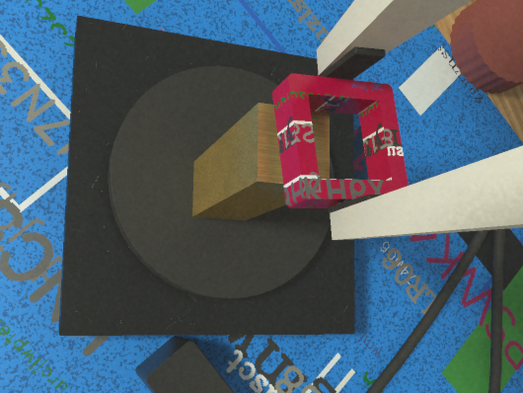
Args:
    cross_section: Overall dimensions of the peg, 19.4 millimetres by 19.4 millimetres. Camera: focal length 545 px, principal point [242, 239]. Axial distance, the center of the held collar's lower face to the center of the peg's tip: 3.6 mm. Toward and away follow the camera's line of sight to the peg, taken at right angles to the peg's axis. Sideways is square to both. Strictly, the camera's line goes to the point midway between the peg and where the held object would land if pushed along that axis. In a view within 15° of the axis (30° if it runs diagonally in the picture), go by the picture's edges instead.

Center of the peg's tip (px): [294, 146]
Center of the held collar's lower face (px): [331, 150]
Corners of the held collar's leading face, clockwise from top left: [271, 89], [371, 98], [388, 208], [285, 208]
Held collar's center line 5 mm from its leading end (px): [342, 142]
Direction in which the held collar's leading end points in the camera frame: [-0.40, 0.20, 0.90]
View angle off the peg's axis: 29.4°
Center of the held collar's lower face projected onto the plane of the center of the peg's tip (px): [324, 153]
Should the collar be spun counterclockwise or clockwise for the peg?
Clockwise
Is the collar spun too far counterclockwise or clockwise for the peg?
Counterclockwise
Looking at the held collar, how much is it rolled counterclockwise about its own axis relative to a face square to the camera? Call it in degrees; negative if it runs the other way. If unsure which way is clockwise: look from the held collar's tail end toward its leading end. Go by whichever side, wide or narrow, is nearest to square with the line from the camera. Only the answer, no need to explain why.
-29.1
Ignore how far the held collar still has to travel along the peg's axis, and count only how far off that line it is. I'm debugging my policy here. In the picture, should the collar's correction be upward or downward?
Upward
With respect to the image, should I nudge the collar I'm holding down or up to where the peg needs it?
up
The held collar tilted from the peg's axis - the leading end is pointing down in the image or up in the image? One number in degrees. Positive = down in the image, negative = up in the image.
3.2
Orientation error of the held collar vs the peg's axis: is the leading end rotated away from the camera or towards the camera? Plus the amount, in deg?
6.4° towards
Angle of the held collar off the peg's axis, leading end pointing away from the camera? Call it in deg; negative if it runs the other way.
-6.4
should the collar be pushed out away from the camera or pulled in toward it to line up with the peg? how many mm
pulled in toward the camera, 6.3 mm
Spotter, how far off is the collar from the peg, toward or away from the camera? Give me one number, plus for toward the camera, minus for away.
-6.3 mm
